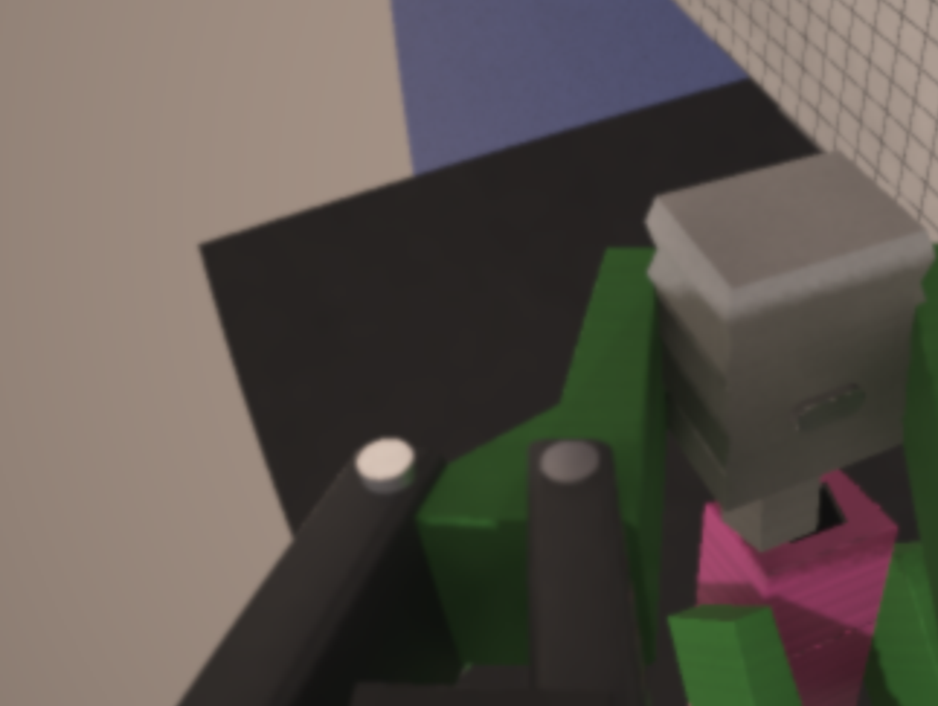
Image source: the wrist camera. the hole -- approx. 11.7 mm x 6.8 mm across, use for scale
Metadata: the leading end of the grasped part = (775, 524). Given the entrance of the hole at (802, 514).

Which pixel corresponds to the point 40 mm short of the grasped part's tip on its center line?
(788, 245)
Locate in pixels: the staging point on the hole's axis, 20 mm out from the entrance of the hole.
(824, 384)
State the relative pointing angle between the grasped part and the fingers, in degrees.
87°
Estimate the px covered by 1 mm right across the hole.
8.1
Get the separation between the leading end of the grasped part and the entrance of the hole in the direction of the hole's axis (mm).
4.6 mm
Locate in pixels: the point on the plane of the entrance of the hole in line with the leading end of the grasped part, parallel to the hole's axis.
(771, 552)
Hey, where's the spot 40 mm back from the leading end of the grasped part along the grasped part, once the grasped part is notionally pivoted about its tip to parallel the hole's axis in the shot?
(821, 221)
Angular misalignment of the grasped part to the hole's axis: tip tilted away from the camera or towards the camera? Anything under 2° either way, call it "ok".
away
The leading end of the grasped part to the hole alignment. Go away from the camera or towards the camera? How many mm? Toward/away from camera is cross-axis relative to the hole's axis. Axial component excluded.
away, 7.8 mm
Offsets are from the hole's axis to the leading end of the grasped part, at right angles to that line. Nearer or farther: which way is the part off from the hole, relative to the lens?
Nearer
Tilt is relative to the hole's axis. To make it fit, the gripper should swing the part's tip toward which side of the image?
Left
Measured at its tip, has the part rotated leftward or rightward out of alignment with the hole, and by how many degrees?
Rightward, 4°
